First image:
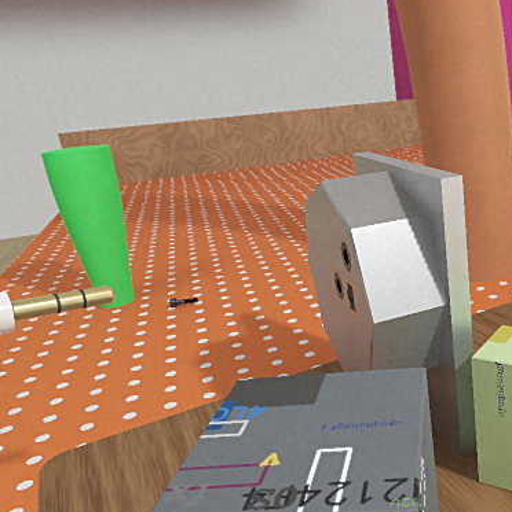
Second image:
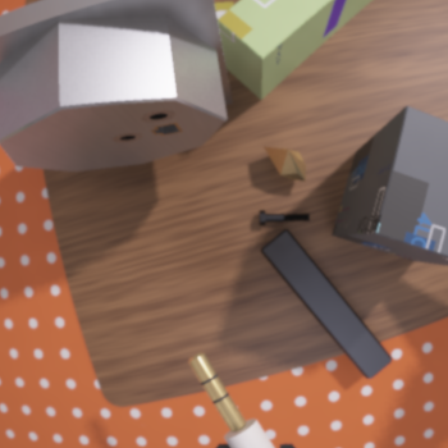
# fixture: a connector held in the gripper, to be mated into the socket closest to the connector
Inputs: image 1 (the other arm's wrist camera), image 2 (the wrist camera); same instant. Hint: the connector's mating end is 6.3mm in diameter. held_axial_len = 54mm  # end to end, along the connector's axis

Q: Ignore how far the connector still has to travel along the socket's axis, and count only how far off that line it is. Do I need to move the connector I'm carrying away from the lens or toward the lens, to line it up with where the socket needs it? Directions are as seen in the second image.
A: I need to move it away from the lens.
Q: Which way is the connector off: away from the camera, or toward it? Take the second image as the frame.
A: toward
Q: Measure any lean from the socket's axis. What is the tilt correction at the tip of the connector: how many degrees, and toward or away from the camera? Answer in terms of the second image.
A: 12° toward the camera
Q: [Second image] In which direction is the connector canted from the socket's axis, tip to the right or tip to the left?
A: left
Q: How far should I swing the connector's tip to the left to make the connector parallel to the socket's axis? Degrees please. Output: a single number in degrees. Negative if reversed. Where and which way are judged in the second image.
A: -19
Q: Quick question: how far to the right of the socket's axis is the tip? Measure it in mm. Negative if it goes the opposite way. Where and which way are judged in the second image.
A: -1
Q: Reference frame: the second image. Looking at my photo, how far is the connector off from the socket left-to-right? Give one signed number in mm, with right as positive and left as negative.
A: -1 mm
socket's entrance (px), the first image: (346, 256)
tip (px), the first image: (112, 293)
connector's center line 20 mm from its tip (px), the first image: (45, 305)
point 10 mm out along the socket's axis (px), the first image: (322, 261)
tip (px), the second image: (194, 355)
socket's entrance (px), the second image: (158, 116)
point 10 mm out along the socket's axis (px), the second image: (161, 142)
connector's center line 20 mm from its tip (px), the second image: (224, 405)
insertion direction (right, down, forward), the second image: [-0.17, -0.98, 0.06]
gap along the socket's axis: 85 mm
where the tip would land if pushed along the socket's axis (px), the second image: (155, 112)
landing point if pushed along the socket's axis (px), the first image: (344, 246)
